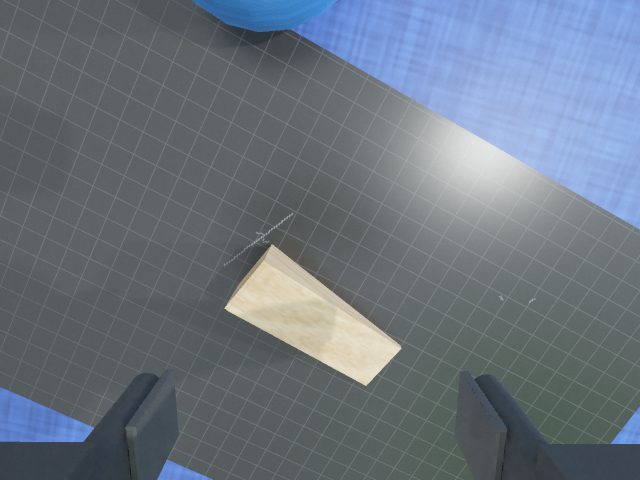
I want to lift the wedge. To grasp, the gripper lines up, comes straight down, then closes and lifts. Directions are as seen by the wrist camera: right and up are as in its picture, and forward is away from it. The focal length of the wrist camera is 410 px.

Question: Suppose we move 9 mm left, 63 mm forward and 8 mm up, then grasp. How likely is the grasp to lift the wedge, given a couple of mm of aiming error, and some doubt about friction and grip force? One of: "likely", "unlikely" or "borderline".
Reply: unlikely

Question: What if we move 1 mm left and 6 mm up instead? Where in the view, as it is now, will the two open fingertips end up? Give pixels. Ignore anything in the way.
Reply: [172, 378] and [452, 379]
